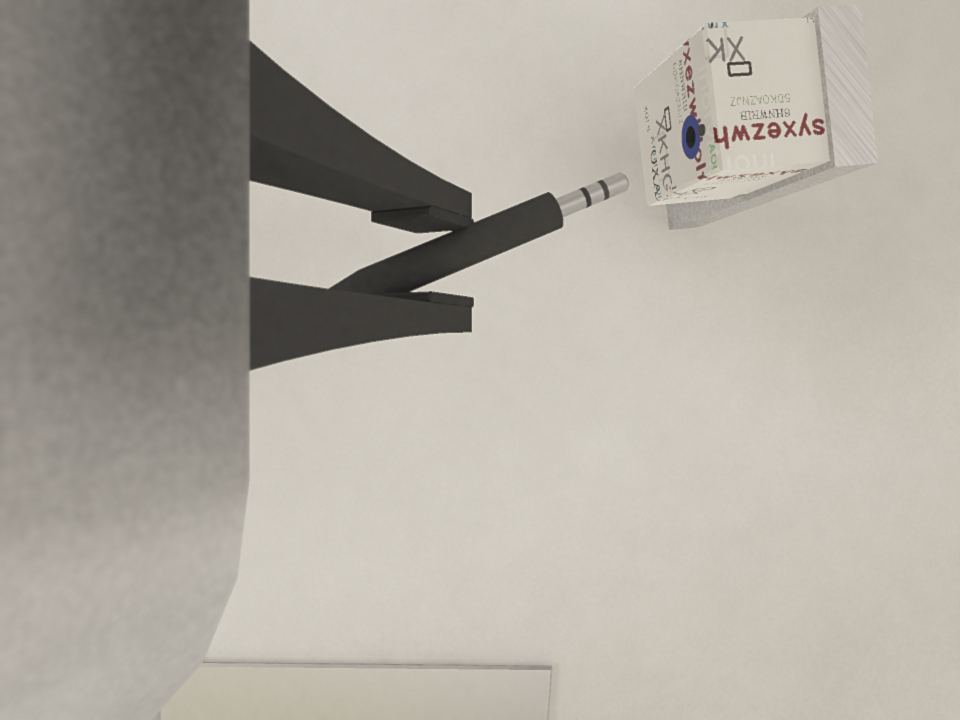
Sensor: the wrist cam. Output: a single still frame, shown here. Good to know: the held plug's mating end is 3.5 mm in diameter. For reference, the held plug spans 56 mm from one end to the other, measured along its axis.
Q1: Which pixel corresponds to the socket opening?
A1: (690, 137)

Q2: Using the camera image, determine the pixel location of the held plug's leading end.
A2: (625, 180)

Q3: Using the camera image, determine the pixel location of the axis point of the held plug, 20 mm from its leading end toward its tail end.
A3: (523, 223)

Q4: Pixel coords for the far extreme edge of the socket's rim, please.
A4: (685, 137)

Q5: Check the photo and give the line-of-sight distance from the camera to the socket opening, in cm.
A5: 15.6 cm

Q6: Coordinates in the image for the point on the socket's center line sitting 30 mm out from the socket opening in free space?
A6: (524, 150)

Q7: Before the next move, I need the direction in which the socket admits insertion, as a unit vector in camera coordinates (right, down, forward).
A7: [0.98, -0.12, 0.18]

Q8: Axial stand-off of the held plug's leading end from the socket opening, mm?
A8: 12.3 mm

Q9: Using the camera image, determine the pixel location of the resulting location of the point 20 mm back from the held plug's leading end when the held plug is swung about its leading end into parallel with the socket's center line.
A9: (513, 190)

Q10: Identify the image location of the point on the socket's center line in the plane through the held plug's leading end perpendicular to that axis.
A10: (624, 142)

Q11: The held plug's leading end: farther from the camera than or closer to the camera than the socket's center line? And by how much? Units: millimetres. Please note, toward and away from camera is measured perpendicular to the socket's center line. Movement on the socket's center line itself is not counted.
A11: 0.3 mm farther

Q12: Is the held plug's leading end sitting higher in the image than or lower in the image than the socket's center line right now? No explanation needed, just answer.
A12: Lower

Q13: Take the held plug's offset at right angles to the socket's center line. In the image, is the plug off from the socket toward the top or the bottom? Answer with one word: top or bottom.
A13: bottom

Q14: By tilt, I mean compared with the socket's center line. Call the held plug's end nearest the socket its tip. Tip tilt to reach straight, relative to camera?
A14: 5° toward the camera.

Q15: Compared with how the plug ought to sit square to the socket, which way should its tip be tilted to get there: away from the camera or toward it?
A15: Toward it

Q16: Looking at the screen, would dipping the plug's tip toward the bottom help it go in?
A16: Yes

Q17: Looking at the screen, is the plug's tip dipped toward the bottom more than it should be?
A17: No
